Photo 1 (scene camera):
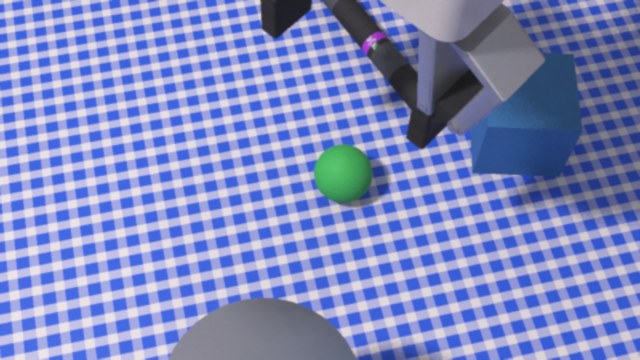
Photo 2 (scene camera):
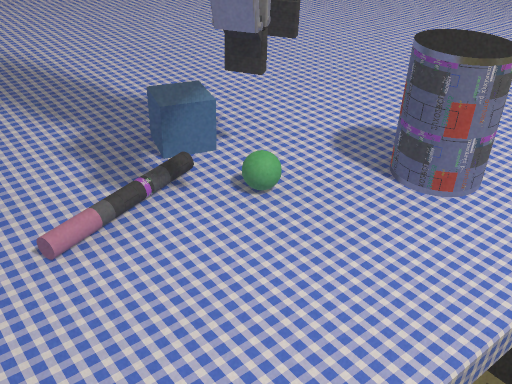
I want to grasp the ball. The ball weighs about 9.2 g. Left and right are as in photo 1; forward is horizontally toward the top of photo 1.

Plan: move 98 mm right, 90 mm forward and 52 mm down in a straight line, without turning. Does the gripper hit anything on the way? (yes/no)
no
